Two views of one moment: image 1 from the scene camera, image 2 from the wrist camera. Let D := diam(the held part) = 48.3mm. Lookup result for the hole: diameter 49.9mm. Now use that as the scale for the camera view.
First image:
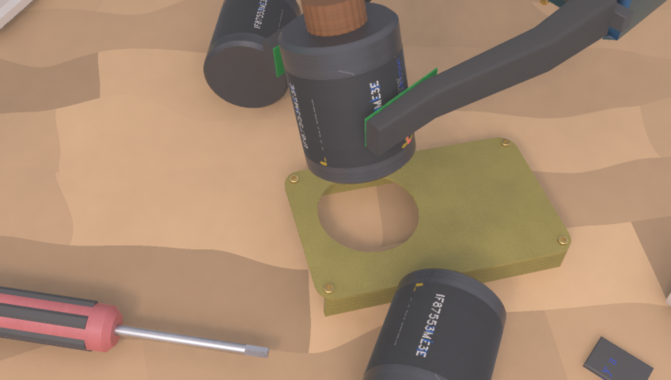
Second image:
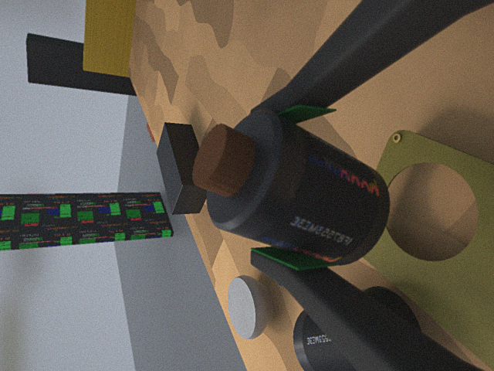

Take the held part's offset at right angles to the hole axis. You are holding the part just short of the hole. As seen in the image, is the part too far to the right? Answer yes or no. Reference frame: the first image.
No

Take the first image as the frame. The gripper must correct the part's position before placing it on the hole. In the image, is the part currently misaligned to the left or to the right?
To the left

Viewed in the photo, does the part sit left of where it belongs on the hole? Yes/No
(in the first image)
Yes

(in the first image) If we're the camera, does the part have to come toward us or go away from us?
away from us

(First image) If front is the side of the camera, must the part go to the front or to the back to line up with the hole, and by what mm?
To the back, 7.0 mm.

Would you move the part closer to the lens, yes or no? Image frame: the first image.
No

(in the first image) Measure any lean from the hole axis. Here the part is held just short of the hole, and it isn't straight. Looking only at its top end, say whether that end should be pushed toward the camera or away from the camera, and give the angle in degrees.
Toward the camera, 13.9°

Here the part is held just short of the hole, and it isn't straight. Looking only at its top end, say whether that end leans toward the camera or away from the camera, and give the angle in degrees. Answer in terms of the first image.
Away from the camera, 13.9°

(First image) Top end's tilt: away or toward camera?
away

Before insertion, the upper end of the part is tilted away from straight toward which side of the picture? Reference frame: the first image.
Left
